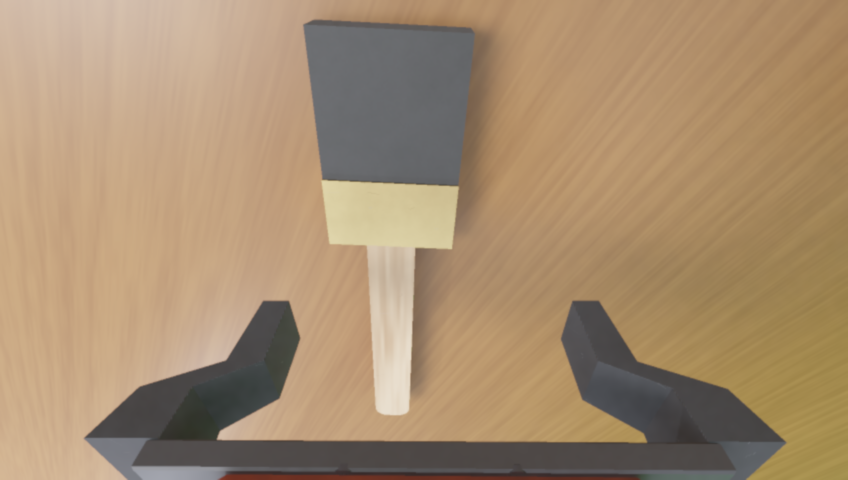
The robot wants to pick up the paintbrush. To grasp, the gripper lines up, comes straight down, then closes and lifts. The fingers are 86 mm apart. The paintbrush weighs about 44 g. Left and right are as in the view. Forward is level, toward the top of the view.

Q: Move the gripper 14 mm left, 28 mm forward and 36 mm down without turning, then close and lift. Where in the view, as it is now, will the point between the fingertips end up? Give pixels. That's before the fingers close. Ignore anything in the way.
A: [391, 188]

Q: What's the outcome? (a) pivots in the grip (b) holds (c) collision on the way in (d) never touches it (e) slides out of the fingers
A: b

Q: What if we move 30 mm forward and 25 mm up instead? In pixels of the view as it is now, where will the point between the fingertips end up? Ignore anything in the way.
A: [431, 312]

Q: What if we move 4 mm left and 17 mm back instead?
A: [417, 353]

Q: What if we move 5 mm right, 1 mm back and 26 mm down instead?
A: [443, 269]
